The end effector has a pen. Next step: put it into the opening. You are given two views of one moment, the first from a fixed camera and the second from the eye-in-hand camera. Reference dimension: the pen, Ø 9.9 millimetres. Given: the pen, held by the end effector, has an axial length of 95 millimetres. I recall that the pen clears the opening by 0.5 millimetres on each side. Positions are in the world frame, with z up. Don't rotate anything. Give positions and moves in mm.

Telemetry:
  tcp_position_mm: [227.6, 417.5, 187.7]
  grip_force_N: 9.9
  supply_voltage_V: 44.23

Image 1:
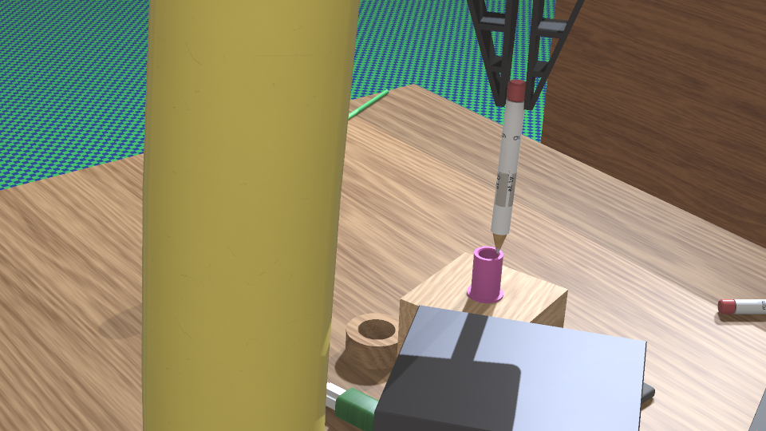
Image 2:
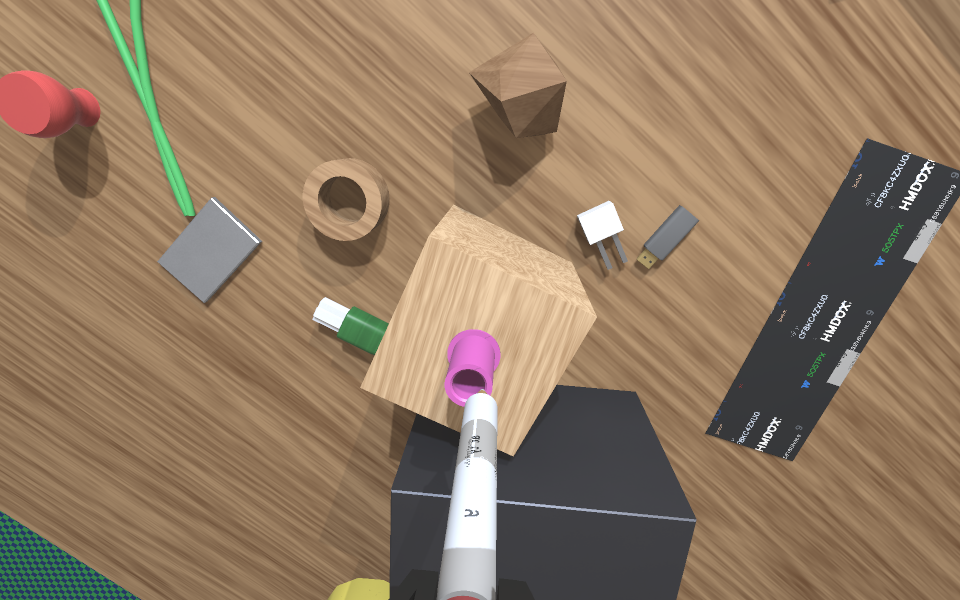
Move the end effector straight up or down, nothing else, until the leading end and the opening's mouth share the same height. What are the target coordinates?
[227.6, 417.5, 186.5]
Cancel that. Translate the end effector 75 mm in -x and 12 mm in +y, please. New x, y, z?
[152.6, 429.5, 187.7]
